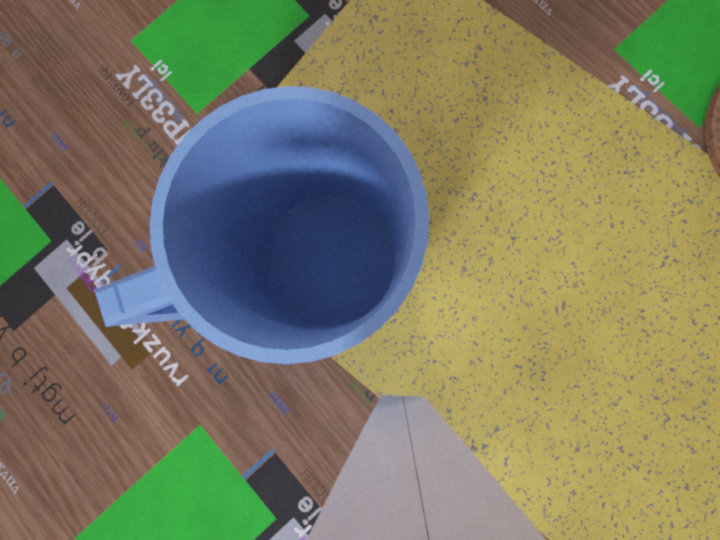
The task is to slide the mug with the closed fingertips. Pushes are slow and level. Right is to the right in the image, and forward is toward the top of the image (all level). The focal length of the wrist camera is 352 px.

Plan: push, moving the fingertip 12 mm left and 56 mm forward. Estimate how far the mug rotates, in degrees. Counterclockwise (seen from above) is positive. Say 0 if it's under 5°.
26

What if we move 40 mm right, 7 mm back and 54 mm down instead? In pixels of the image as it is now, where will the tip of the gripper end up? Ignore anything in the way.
(478, 389)

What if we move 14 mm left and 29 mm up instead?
(355, 441)

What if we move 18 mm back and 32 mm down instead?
(396, 427)
